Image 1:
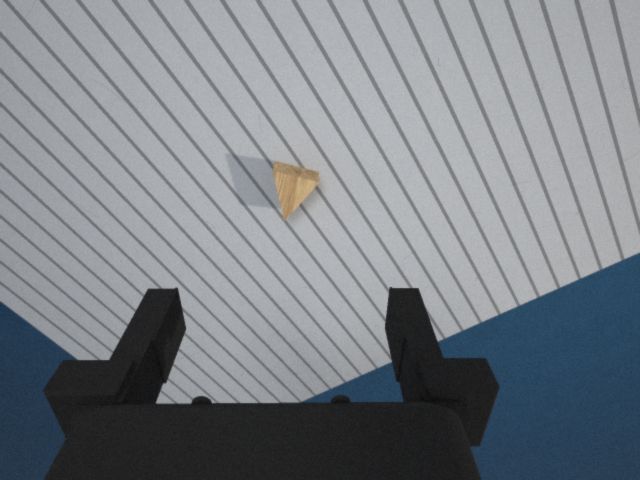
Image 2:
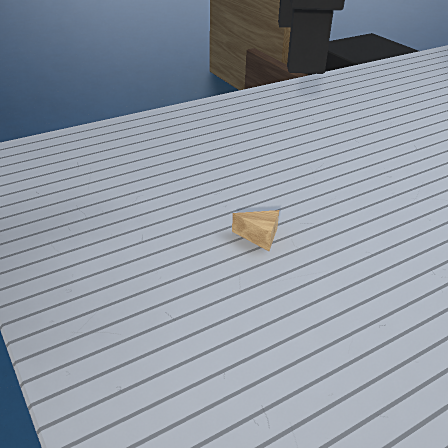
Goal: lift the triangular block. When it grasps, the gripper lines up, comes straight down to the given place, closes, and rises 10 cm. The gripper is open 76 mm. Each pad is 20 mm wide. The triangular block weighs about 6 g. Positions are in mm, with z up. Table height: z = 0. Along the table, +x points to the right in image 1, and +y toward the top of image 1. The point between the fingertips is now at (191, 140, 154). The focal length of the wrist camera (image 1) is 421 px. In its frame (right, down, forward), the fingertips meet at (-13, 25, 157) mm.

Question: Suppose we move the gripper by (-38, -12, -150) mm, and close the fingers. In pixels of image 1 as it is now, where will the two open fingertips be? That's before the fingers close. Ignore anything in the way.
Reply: (187, 180) and (298, 181)

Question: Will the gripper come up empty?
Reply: Yes

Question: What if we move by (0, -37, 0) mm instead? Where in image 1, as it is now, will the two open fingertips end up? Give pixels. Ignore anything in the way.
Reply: (197, 378) and (379, 377)

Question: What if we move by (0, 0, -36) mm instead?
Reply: (203, 255) and (374, 255)

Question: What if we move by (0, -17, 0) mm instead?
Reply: (190, 342) and (383, 341)

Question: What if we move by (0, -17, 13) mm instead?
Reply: (180, 367) and (388, 366)
